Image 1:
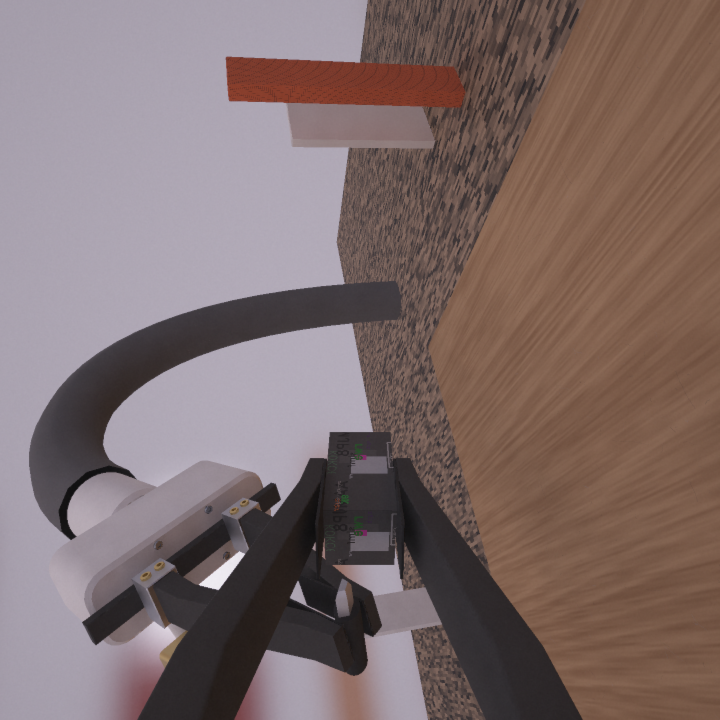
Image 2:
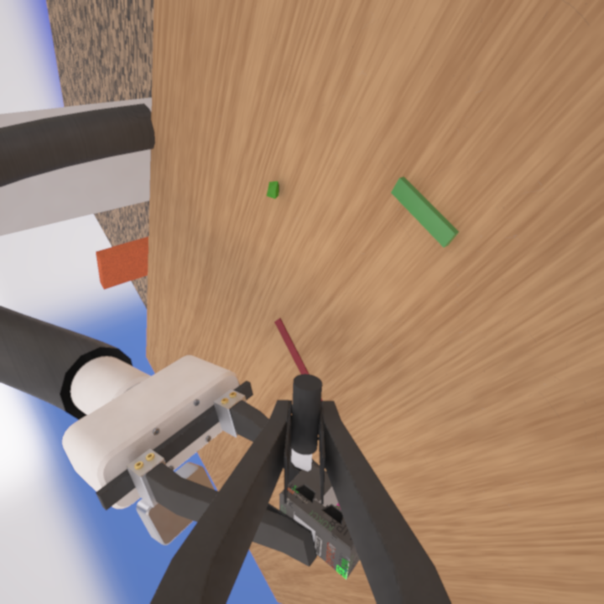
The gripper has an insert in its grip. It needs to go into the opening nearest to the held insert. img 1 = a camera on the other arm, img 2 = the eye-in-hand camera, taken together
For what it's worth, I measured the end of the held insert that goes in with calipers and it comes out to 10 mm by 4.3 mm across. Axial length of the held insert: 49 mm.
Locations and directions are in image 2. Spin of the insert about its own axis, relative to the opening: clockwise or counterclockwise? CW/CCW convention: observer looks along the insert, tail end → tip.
counterclockwise

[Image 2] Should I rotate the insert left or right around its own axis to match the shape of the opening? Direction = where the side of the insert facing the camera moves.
left

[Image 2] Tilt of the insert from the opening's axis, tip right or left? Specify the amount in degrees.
1.2 degrees left

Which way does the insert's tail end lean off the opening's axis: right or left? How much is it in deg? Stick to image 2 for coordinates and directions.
1.2 degrees right

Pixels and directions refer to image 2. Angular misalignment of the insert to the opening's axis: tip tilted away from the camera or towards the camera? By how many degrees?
6.0 degrees towards

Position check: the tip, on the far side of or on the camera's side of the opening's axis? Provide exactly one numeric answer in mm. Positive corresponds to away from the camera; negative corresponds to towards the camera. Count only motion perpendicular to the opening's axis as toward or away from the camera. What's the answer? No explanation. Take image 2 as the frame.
-3

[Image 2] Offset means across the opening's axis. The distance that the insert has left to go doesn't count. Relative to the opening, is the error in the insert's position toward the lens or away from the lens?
Toward the lens
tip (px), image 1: (343, 585)
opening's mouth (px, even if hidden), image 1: (352, 543)
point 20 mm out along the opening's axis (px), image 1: (352, 578)
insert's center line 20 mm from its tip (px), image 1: (348, 618)
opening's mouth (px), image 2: (306, 491)
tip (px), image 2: (302, 466)
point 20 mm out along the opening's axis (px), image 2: (307, 467)
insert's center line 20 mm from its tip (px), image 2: (304, 434)
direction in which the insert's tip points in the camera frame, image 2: [-0.04, 0.89, 0.45]
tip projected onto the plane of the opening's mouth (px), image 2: (302, 497)
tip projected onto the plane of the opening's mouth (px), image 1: (342, 543)

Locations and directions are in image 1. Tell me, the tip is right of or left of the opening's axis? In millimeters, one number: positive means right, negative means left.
-4

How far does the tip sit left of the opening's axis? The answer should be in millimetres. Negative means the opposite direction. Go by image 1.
4

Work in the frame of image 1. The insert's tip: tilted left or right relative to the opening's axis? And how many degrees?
5.5 degrees left
